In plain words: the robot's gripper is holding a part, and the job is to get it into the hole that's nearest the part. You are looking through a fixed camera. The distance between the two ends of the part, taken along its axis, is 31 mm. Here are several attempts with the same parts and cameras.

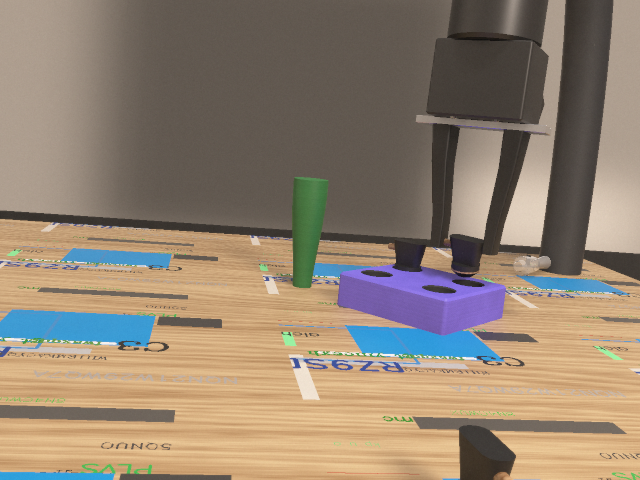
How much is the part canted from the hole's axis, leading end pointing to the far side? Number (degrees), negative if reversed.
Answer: 8
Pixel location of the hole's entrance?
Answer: x=468, y=283
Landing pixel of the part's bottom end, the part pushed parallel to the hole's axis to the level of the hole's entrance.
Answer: x=463, y=281

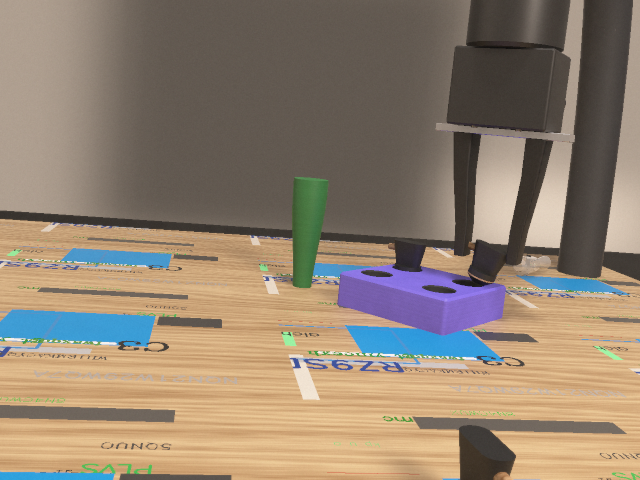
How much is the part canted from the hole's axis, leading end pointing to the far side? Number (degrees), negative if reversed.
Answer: 4
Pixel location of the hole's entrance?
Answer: x=468, y=283
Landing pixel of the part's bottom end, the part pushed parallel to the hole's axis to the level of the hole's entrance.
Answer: x=478, y=284

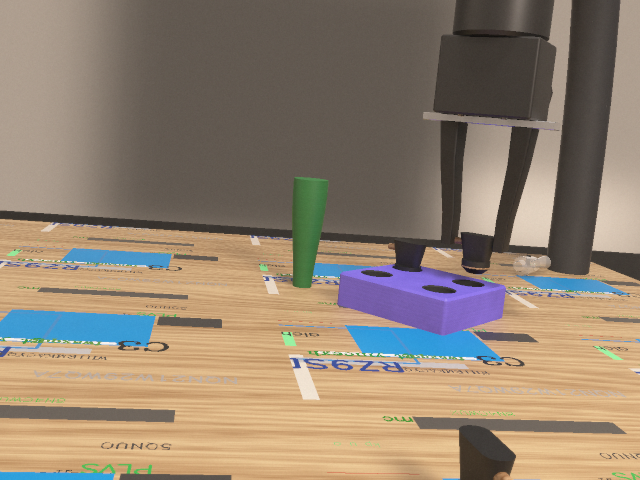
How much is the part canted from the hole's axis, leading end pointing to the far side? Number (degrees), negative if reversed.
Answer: 0
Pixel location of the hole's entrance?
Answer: x=468, y=283
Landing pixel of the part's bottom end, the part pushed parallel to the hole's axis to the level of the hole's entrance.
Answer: x=473, y=283

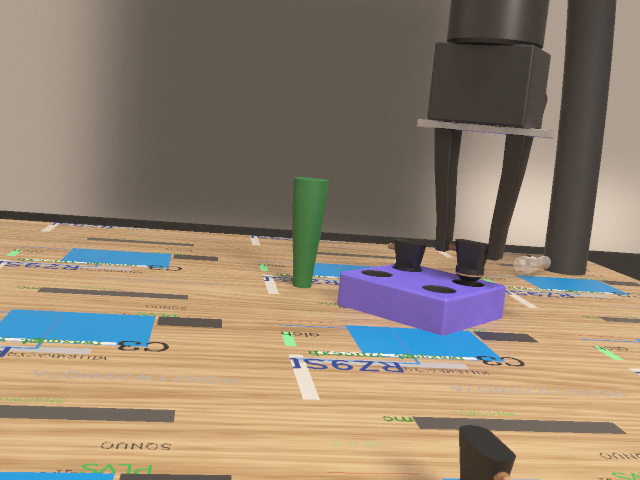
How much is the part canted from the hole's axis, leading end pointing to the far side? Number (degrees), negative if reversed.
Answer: 0
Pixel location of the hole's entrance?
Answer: x=468, y=283
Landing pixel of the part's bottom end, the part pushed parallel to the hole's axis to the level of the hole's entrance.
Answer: x=468, y=283

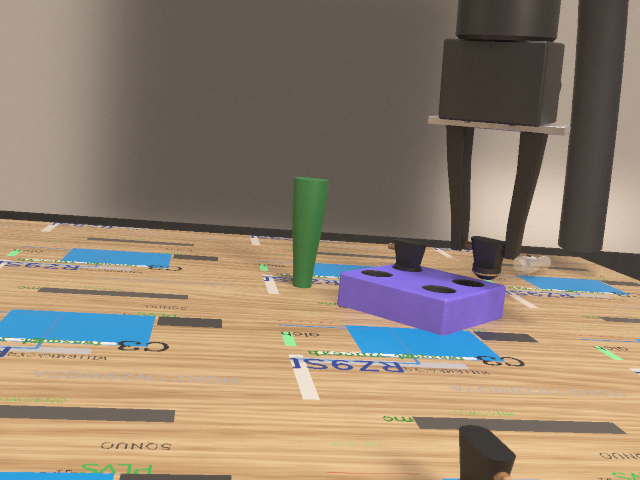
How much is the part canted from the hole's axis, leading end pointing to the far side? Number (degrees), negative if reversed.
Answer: 6
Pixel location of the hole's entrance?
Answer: x=468, y=283
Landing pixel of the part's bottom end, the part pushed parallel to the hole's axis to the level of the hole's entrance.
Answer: x=484, y=286

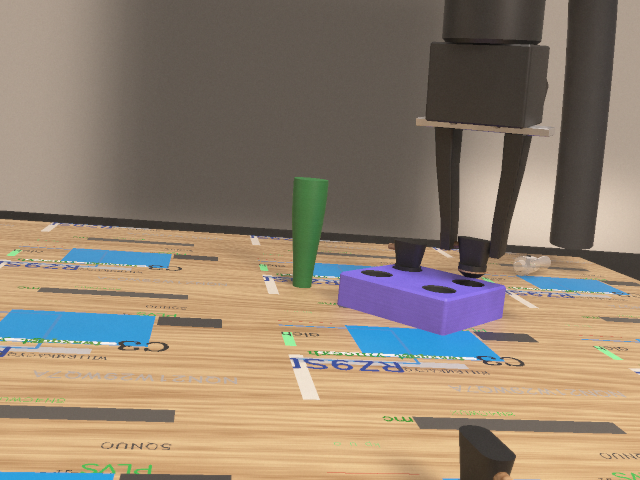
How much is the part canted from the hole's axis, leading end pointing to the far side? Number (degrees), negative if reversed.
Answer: 0
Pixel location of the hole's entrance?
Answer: x=468, y=283
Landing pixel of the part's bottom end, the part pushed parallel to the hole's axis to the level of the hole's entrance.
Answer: x=470, y=282

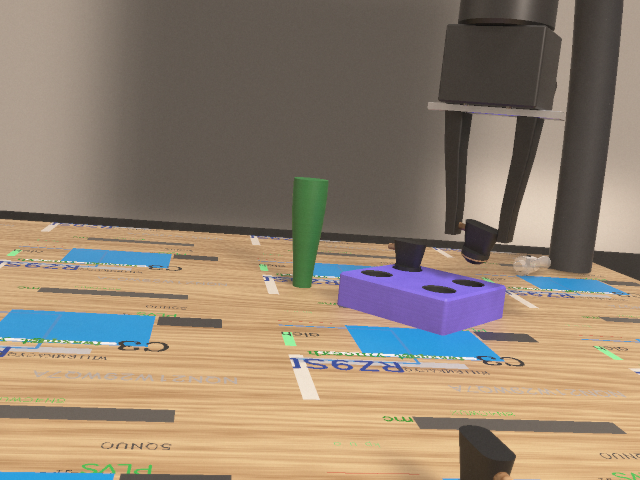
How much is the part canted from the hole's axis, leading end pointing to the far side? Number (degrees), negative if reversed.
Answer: 12
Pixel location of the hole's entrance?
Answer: x=468, y=283
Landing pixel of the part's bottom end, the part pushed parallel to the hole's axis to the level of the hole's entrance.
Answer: x=470, y=282

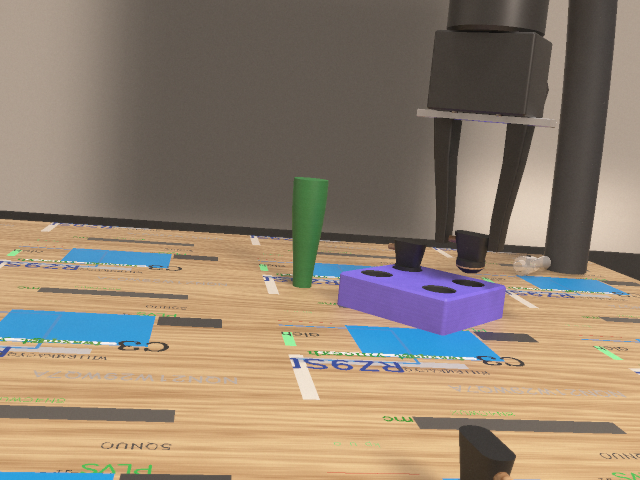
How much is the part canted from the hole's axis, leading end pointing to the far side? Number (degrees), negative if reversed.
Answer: 4
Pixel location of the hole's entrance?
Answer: x=468, y=283
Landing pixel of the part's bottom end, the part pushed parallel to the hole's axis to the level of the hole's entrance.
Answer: x=468, y=284
